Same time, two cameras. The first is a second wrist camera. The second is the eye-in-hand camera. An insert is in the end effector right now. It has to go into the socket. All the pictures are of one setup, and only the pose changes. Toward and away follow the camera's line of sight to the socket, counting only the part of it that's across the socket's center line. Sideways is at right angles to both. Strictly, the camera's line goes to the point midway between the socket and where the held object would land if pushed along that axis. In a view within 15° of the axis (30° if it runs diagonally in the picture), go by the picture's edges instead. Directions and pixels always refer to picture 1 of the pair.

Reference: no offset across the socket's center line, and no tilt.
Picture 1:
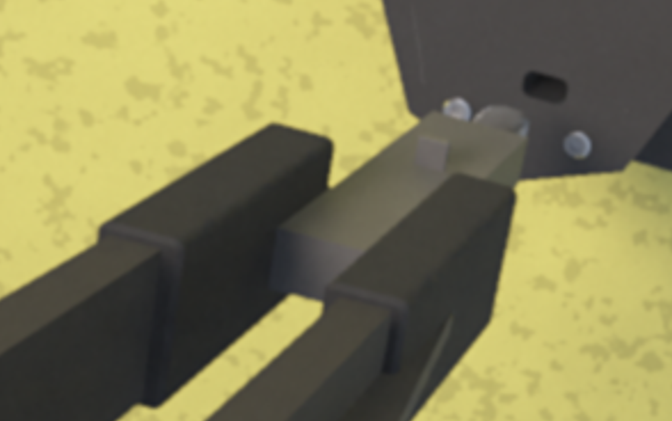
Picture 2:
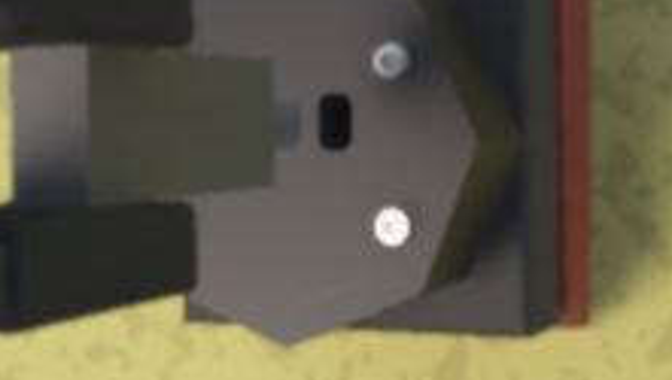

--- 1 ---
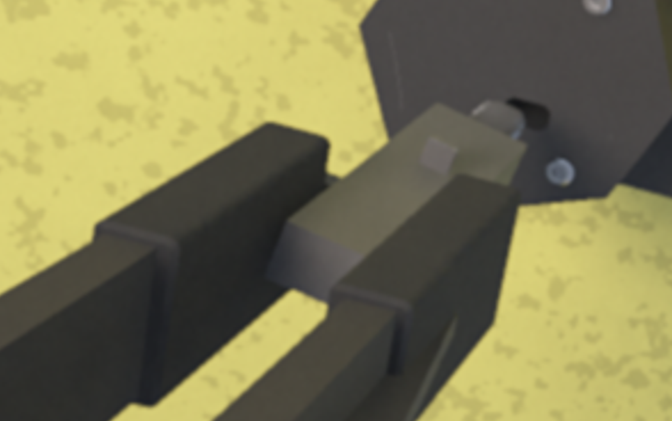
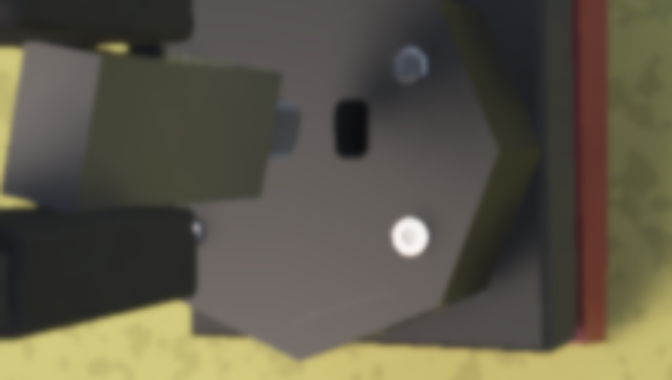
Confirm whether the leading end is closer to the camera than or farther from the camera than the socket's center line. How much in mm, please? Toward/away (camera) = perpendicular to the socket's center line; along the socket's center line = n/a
3 mm closer

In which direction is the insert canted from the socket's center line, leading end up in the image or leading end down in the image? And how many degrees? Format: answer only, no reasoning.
0.0 degrees

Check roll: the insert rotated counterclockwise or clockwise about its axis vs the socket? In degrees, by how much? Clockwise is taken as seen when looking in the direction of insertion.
11.5 degrees clockwise

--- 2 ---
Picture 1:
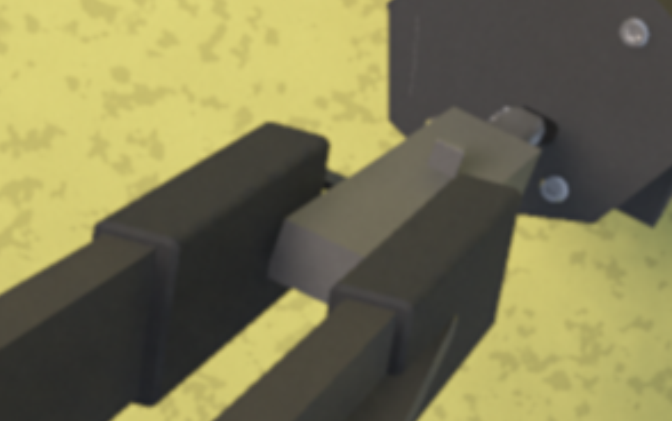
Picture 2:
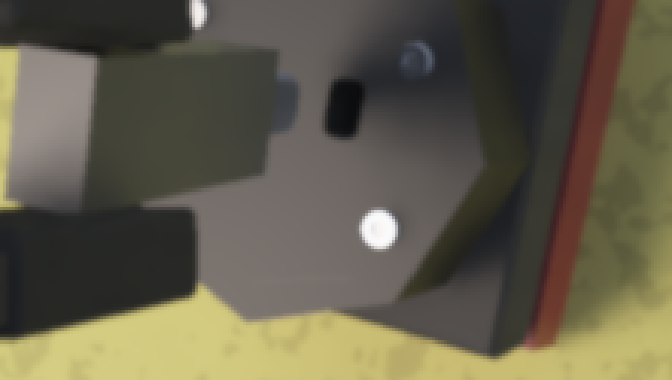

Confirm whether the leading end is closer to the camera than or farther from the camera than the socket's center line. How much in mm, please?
4 mm closer

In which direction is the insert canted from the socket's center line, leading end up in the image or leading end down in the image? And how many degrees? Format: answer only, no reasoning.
2.6 degrees down

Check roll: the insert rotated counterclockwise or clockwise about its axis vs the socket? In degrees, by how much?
2.9 degrees counterclockwise

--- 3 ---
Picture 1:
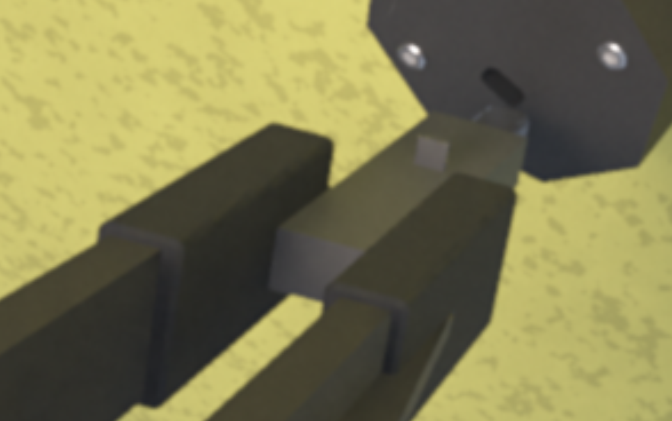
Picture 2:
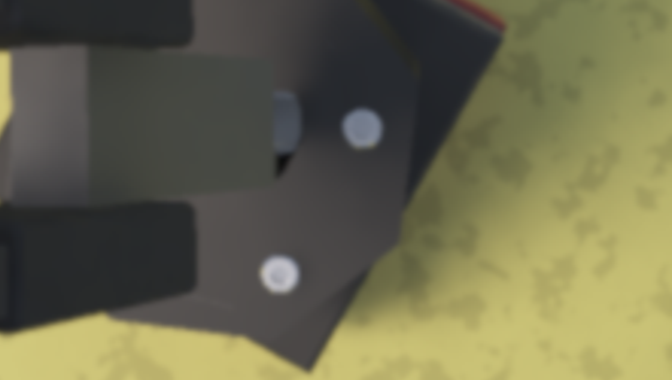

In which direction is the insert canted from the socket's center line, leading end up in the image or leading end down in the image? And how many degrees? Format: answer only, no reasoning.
2.4 degrees down

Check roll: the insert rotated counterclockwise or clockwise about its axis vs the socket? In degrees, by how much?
32.0 degrees counterclockwise
